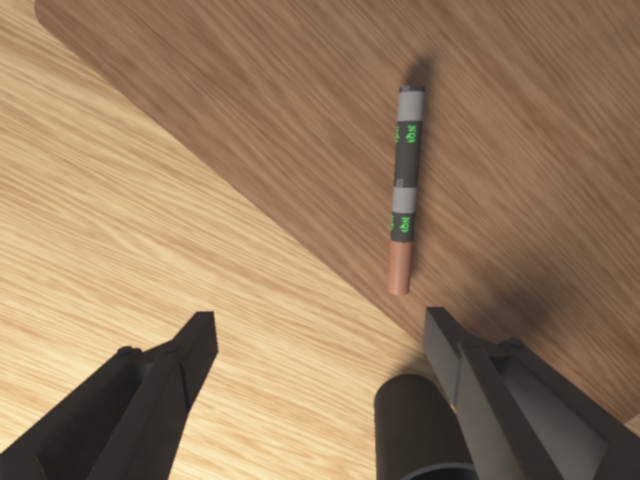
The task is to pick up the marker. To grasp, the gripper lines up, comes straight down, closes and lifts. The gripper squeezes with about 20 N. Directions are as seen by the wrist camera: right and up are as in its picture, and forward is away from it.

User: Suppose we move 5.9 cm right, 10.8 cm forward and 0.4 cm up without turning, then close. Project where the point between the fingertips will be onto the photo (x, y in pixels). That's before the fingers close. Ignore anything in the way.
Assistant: (399, 287)

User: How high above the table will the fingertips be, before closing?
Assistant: 0.7 cm

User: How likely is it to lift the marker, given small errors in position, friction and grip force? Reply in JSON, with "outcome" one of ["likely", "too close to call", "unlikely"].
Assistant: {"outcome": "likely"}
